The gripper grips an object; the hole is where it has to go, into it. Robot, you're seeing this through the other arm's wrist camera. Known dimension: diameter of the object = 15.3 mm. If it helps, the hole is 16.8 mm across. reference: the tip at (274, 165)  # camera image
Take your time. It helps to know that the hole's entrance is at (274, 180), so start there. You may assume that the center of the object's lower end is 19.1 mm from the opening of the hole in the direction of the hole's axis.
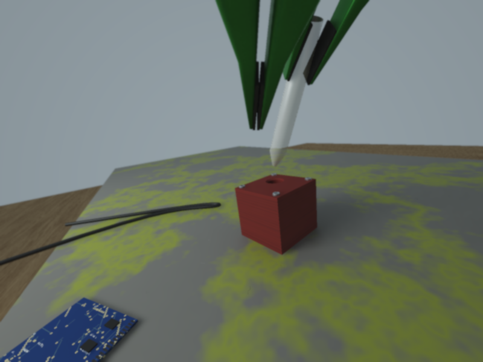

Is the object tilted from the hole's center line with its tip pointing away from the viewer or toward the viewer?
away
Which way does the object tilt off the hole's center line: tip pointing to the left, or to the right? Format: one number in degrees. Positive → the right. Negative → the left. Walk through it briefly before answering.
Tip at (274, 165)
50 mm back along its center line: (288, 112)
If it were straight, that would be at (269, 111)
The difference has a component of 17.8 px to the right
At about 1.15 px/mm, that's 17.8 / 1.15 = 15.5 mm
Its back end leans asin(15.5 / 50) = 18° that way, so its tip points to the left
=> -18
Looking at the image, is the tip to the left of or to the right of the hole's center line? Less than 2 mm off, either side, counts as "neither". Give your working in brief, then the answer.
Tip at (274, 165), hole at (274, 180)
Gap along the axis ≈ 19.1 mm
Pushed straight in, it lands at (275, 184)
Its miss has a component of 0.8 px to the right
Scale that way ≈ 0.97 px/mm
Offset = 0.8 / 0.97 = 0.8 mm
=> neither
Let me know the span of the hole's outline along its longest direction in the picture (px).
16 px
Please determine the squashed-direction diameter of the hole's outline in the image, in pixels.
4 px
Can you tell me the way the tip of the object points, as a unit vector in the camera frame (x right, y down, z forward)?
[-0.17, 0.86, 0.48]
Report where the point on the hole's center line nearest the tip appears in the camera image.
(273, 163)
